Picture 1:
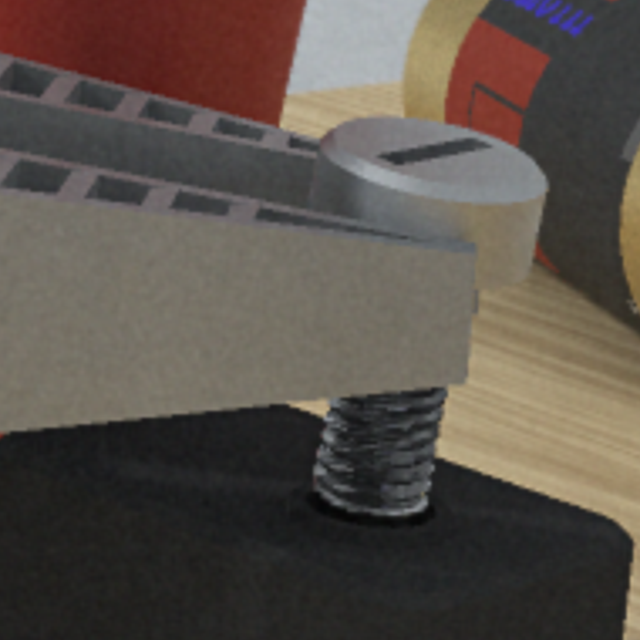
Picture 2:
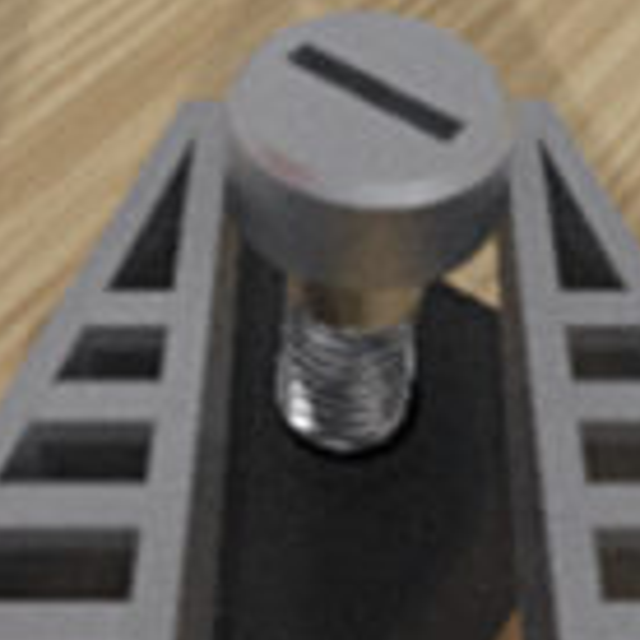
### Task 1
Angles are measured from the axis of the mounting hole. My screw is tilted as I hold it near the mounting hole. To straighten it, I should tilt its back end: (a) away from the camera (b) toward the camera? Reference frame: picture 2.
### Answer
b

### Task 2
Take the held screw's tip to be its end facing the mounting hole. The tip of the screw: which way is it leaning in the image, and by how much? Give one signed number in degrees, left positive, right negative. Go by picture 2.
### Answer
4°

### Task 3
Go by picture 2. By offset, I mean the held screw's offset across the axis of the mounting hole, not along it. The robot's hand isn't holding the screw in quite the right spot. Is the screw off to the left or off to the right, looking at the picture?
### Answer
It's off to the left.

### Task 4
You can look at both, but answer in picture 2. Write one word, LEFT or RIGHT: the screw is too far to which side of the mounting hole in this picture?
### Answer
LEFT
